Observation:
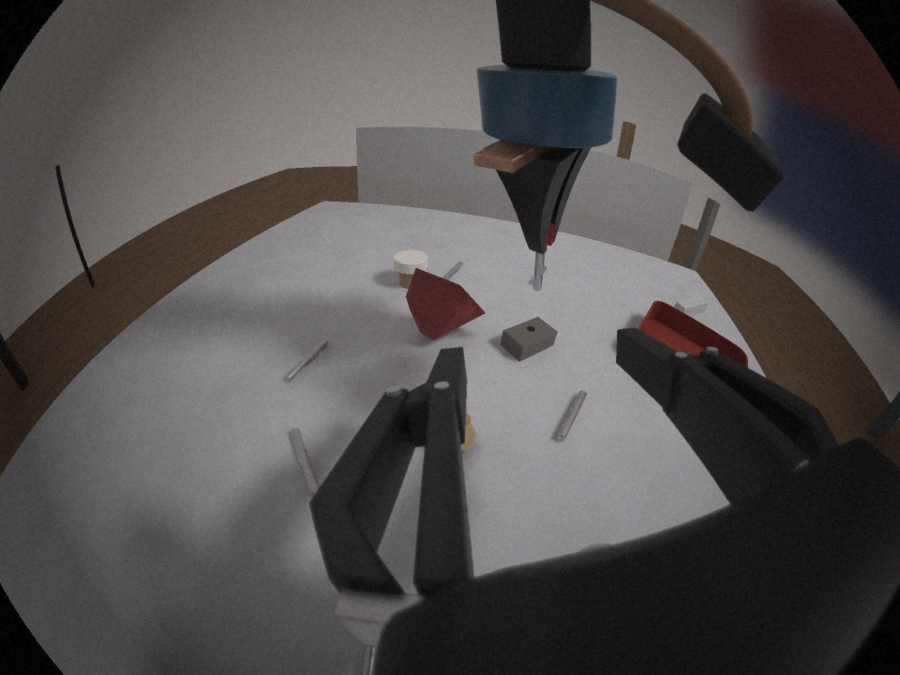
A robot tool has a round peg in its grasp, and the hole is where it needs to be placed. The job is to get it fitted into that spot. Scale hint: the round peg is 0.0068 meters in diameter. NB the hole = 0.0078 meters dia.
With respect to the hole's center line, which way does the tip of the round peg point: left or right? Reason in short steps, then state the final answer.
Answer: Tip at (537, 288)
30 mm back along its center line: (539, 257)
If it were straight, that would be at (545, 253)
The difference has a component of 4.1 px left
At about 1.41 px/mm, that's 4.1 / 1.41 = 2.9 mm
Its back end leans asin(2.9 / 30) = 6° that way, so its tip points right
=> right
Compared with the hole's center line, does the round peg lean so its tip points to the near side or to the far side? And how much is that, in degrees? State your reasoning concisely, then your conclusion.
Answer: If it were straight, the round peg would be seen about 62° from end-on
It's seen about 47° from end-on
Its back end leans 62 - 47 = 15° to the near side, so its tip points to the far side
=> 15° to the far side
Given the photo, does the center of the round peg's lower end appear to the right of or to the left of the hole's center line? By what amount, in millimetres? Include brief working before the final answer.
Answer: Tip at (537, 288), hole at (530, 328)
Gap along the axis ≈ 44.5 mm
Pushed straight in, it lands at (525, 334)
Its miss has a component of 3.2 px left
Scale that way ≈ 1.17 px/mm
Offset = 3.2 / 1.17 = 2.7 mm
=> 2.7 mm left
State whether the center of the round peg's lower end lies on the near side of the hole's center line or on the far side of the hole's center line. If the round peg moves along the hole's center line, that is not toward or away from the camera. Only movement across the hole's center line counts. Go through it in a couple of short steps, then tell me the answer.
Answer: Tip at (537, 288), hole at (530, 328)
Gap along the axis ≈ 44.5 mm
Pushed straight in, it lands at (525, 334)
Its miss has a component of 6.9 px to the near side
Scale that way ≈ 0.69 px/mm
Offset = 6.9 / 0.69 = 10.0 mm
=> near side
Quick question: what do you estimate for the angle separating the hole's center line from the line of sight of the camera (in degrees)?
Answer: 55
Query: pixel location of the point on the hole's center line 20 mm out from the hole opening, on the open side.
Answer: (535, 309)
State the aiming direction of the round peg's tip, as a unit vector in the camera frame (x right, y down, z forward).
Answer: [0.12, 0.62, 0.78]
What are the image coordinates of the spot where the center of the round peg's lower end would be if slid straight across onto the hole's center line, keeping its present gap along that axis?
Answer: (541, 284)
